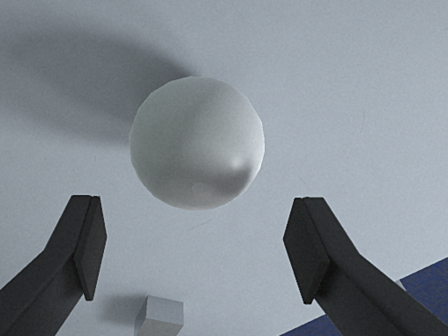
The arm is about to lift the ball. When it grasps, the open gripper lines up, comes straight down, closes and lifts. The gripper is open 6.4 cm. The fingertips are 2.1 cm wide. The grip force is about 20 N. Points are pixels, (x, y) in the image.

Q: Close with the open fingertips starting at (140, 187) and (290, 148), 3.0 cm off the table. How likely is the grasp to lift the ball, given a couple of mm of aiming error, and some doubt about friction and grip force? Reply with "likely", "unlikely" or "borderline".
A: likely
